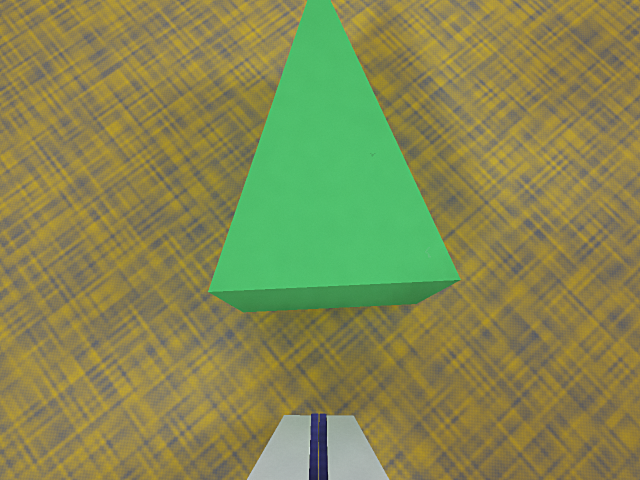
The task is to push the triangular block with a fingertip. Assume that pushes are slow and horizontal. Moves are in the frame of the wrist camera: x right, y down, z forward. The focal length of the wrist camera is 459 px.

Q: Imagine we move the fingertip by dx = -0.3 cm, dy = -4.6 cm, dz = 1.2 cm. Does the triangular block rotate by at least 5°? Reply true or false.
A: true
